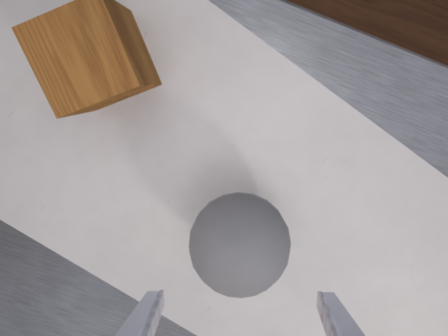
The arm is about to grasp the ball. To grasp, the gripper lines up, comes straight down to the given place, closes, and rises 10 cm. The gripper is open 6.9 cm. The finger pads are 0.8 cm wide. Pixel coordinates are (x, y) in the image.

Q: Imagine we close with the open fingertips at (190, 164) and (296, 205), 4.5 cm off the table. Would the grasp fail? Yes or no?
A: Yes
